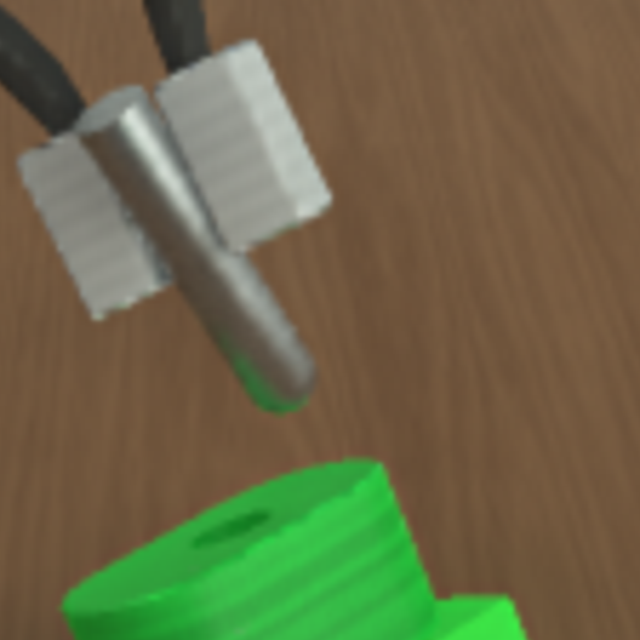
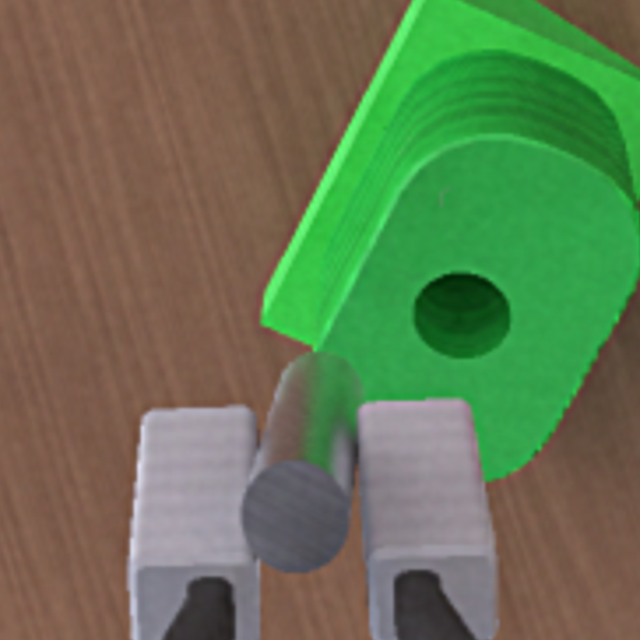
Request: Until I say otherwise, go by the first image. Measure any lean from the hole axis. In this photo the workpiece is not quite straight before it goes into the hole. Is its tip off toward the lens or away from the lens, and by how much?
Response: Away from the lens, 18.5°
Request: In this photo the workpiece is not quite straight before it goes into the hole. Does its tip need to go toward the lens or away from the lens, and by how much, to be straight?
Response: Toward the lens, 18.5°
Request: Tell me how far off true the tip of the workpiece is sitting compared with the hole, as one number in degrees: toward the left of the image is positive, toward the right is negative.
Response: -10.5°
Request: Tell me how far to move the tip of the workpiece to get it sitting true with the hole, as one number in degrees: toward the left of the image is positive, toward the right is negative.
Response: 10.5°
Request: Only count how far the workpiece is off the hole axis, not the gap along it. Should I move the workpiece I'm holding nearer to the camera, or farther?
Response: I should move it farther.
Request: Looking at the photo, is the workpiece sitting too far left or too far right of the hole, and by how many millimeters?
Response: Too far right, 10.8 mm
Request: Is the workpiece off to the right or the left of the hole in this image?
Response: The right
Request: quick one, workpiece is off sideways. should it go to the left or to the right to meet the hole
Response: to the left
